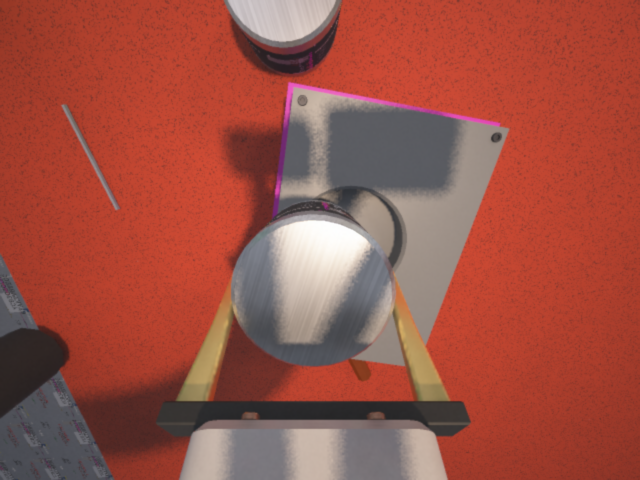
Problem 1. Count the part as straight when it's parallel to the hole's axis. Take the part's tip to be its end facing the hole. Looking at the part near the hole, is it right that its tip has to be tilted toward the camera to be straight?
Yes
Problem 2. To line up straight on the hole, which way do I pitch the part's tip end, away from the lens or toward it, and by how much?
Toward the lens, 5°
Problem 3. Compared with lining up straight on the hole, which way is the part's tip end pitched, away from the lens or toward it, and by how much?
Away from the lens, 5°
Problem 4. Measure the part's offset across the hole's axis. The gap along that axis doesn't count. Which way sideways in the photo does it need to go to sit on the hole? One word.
right
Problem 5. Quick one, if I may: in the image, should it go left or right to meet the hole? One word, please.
right
